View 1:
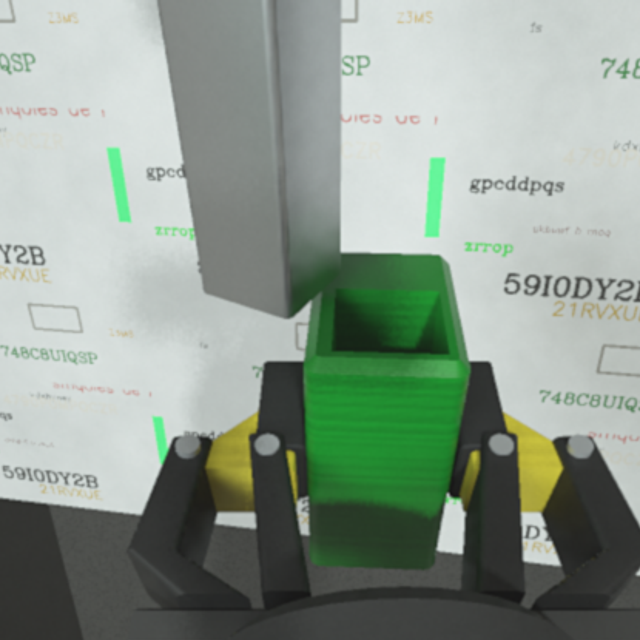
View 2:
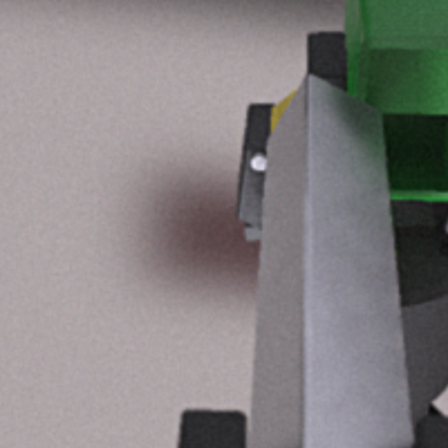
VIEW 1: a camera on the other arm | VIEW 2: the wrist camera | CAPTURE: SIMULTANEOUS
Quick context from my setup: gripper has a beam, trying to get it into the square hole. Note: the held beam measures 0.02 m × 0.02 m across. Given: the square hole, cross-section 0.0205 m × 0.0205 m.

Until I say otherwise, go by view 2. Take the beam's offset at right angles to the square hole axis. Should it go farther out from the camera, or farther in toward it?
Farther out from the camera, 11.8 mm.
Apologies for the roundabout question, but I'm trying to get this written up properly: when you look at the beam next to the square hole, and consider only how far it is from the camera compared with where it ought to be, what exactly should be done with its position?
Move it farther from the camera
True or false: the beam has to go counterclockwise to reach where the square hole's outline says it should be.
True.
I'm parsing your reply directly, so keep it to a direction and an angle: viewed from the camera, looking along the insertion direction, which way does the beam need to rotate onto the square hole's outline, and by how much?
counterclockwise 27°
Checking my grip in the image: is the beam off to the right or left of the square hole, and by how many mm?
Left, 20.3 mm
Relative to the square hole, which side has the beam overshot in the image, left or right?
Left
